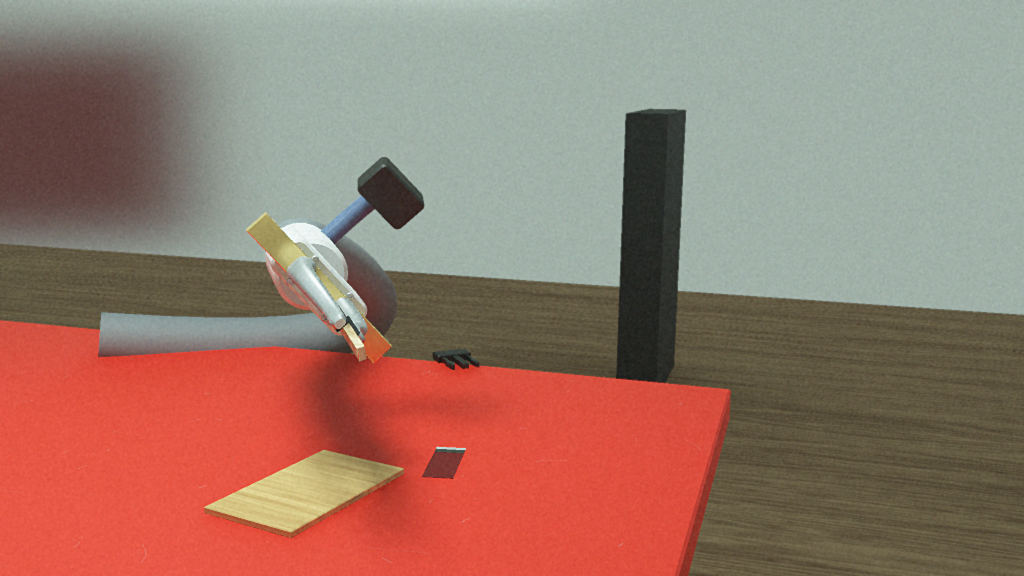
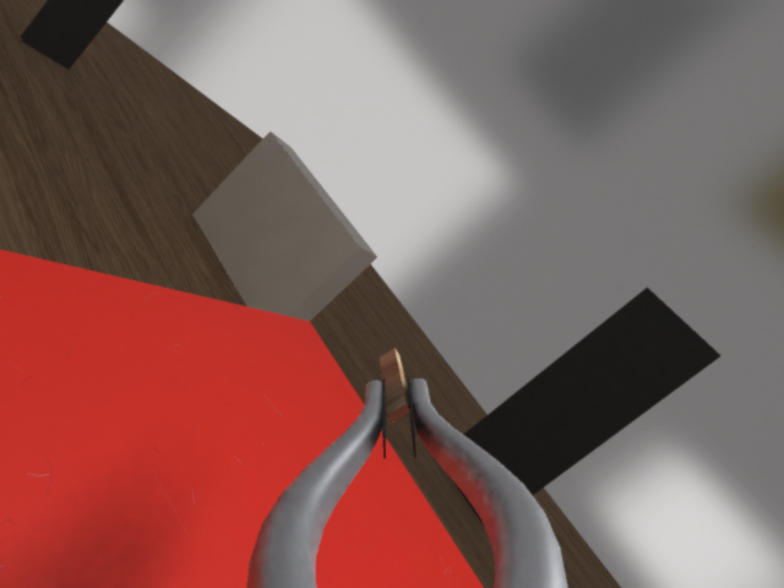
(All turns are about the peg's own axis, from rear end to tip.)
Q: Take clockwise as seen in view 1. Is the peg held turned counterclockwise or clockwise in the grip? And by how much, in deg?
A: clockwise, 29 degrees
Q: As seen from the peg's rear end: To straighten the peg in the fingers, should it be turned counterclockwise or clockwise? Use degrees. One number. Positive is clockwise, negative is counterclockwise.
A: +29
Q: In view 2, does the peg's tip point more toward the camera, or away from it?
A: away
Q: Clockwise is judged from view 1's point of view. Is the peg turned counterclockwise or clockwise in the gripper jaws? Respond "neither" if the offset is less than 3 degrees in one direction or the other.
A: clockwise
